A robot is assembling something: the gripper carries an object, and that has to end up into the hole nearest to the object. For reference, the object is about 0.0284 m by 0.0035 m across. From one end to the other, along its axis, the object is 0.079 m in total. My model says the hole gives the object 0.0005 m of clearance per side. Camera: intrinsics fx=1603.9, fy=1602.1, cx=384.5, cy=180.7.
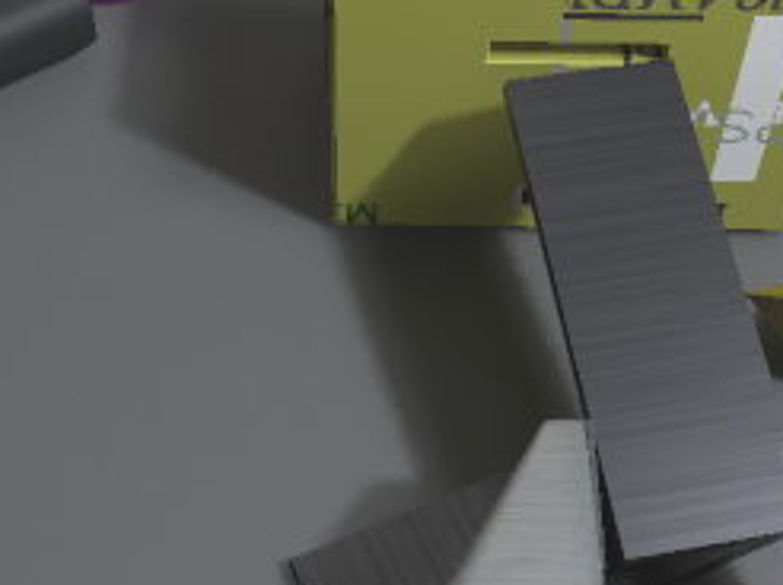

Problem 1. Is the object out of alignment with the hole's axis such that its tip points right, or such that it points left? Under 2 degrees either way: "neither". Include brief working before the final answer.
Tip at [587, 74]
50 mm back along its center line: [666, 356]
If it were straight, that would be at [612, 327]
The difference has a component of 51.6 px right
At about 6.85 px/mm, that's 51.6 / 6.85 = 7.5 mm
Its tail end leans asin(7.5 / 50) = 9° that way, so its tip points left
Answer: left
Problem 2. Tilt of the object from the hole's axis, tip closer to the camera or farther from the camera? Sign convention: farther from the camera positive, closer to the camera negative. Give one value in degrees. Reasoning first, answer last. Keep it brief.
If it were straight, the object would be seen about 48° from end-on
It's seen about 62° from end-on
Its tail end leans 62 - 48 = 14° farther from the camera, so its tip points closer to the camera
Answer: -14
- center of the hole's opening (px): [577, 53]
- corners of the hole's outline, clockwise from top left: [489, 42], [668, 45], [663, 64], [487, 61]
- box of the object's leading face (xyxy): [502, 57, 672, 90]
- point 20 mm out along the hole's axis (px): [586, 145]
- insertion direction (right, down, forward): [0.01, -0.78, 0.63]
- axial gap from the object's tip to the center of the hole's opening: 4.5 mm
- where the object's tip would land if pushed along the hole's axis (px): [585, 53]
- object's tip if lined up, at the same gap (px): [579, 73]
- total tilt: 17 degrees
